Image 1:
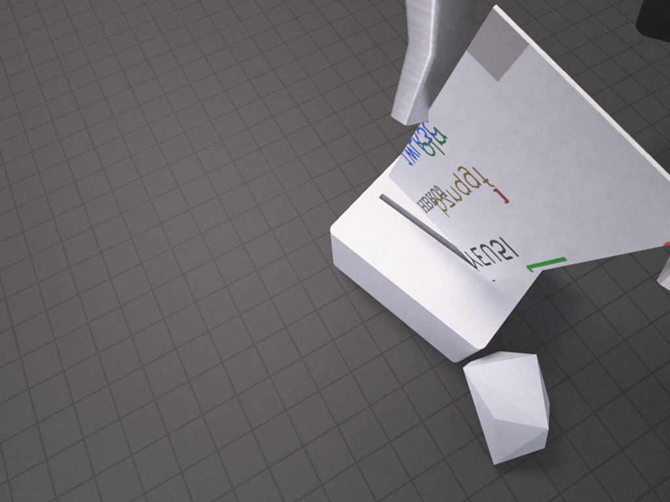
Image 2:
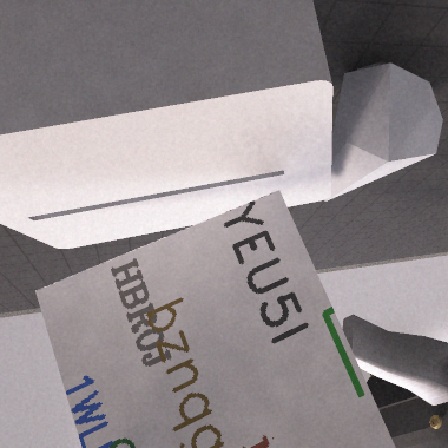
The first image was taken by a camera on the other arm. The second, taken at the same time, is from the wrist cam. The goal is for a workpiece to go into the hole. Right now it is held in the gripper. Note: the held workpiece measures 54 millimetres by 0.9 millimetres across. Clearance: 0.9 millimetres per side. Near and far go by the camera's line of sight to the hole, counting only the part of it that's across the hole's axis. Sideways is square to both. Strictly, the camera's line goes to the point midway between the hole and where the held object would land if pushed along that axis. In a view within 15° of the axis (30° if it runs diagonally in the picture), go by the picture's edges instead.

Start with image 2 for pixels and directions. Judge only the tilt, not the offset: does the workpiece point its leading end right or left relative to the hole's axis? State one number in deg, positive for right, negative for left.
-15
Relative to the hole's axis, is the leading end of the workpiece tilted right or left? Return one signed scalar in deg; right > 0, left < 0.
-15
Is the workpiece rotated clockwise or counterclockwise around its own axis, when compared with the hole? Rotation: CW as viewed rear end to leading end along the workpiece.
Clockwise
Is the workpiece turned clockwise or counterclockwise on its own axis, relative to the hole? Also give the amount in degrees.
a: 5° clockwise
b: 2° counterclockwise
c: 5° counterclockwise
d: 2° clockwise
a
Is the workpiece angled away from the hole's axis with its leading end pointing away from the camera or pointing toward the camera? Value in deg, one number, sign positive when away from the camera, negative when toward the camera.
-1
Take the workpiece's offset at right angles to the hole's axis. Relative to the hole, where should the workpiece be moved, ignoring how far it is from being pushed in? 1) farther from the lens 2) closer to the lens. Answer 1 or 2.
2
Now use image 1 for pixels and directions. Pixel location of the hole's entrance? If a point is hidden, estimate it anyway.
x=435, y=235
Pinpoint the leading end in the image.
x=438, y=227
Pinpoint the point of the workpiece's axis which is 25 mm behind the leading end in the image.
x=465, y=209
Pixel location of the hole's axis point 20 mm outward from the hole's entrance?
x=446, y=211
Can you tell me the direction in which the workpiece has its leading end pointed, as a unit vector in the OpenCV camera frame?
[-0.09, 0.16, 0.98]
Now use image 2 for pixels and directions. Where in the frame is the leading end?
x=164, y=237
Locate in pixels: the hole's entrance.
x=159, y=195
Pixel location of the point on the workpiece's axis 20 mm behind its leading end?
x=197, y=325
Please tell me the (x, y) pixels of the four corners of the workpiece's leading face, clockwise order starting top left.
x=42, y=287, x=273, y=191, x=273, y=192, x=44, y=288
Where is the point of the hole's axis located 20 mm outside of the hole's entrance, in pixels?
x=167, y=285
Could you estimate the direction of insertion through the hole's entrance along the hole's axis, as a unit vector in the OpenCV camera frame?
[-0.20, -0.91, 0.36]
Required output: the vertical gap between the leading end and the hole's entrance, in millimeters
9 mm
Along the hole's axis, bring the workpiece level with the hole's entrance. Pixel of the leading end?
x=161, y=197
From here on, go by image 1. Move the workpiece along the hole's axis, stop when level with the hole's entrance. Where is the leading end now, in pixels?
x=433, y=237
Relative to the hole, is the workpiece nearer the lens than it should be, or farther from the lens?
Nearer
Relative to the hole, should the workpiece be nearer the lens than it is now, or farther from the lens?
Farther
